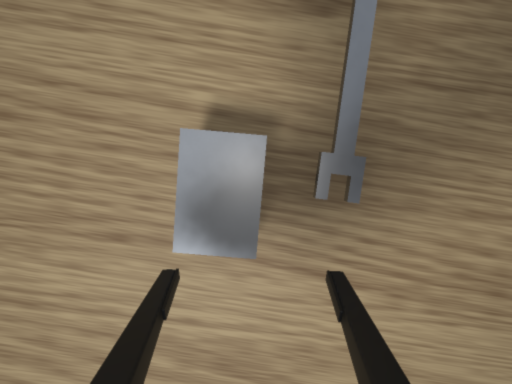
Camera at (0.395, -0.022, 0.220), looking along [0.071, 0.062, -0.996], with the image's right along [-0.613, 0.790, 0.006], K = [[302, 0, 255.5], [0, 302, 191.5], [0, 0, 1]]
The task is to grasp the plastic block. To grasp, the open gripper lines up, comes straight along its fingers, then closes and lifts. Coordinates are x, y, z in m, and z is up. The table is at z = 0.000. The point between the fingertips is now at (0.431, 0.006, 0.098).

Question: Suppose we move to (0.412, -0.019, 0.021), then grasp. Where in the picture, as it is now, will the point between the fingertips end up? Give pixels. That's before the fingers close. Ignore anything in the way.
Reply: (242, 186)

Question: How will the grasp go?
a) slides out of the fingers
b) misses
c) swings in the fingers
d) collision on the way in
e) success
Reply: d

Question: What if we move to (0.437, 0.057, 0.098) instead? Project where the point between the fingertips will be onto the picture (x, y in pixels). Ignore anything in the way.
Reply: (339, 354)

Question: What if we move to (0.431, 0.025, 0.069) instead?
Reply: (283, 273)

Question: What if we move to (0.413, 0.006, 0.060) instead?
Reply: (274, 222)
